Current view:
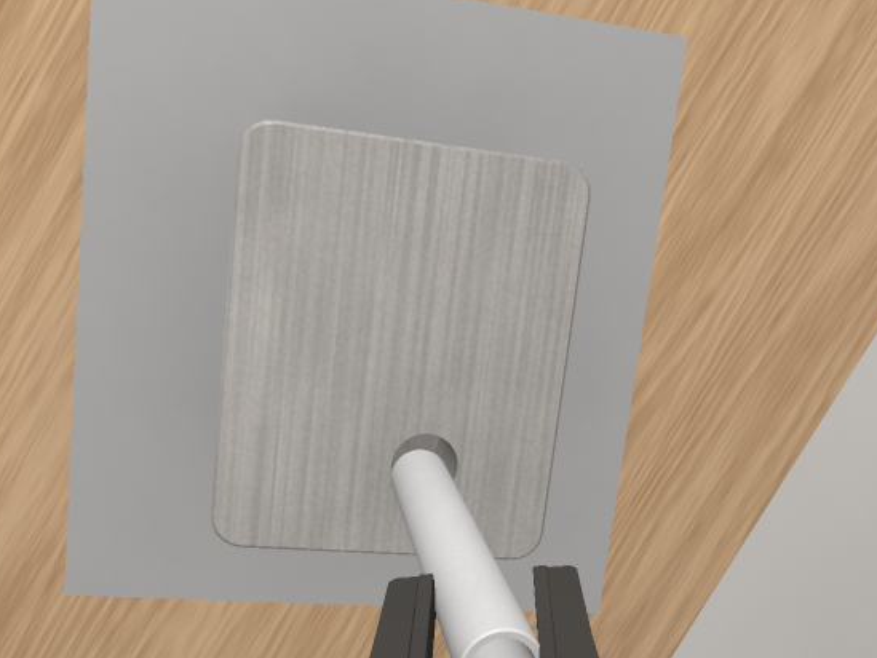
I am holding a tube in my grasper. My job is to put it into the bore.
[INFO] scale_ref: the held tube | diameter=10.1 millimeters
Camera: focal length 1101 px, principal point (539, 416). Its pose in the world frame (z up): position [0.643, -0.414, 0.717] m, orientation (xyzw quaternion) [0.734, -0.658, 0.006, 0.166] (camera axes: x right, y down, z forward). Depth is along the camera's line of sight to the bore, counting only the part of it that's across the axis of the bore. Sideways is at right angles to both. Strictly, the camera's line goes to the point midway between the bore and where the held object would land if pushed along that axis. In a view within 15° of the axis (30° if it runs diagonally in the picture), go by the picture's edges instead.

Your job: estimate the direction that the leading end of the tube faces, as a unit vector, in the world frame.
[0.00, 0.00, -1.00]
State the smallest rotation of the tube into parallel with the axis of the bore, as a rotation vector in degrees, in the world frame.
[0, 0, 0]
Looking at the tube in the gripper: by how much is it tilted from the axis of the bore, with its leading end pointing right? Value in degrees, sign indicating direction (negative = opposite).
0
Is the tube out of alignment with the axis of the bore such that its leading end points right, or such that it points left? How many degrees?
0 deg
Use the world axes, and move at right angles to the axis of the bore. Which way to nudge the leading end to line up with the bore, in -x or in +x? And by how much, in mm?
+x, 2.0 mm
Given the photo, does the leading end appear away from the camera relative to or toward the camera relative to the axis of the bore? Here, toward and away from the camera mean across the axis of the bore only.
Away
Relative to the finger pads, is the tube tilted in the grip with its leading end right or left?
Left
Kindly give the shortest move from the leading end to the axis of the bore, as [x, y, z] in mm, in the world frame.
[2.0, -0.8, 0.0]
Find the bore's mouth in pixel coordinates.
(424, 466)
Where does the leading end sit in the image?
(419, 476)
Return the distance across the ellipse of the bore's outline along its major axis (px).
67 px
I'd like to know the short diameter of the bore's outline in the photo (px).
63 px
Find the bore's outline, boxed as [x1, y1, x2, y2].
[391, 433, 457, 497]
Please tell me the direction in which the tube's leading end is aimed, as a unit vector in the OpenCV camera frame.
[-0.23, -0.24, 0.94]
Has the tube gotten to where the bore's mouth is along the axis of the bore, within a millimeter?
Yes
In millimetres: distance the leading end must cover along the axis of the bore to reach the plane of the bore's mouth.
0.2 mm
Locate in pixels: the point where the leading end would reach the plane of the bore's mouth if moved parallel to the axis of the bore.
(419, 476)
